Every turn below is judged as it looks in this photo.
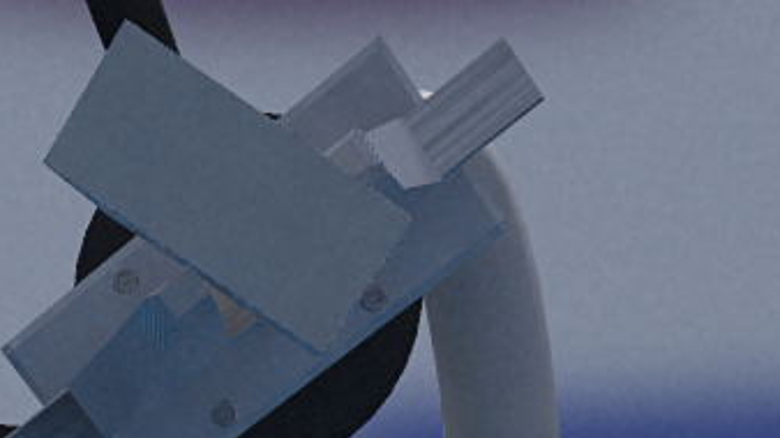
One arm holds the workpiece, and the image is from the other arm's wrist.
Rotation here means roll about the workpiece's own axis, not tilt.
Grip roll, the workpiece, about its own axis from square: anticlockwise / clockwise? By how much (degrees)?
Anticlockwise, 19°
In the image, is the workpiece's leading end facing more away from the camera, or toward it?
Toward
